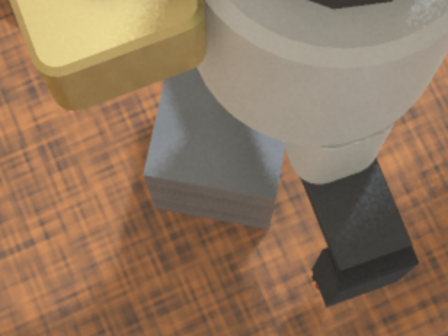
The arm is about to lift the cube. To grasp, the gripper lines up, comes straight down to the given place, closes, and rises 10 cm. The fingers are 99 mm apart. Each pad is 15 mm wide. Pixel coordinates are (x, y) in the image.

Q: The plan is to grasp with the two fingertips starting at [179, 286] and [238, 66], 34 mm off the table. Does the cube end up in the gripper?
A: Yes.
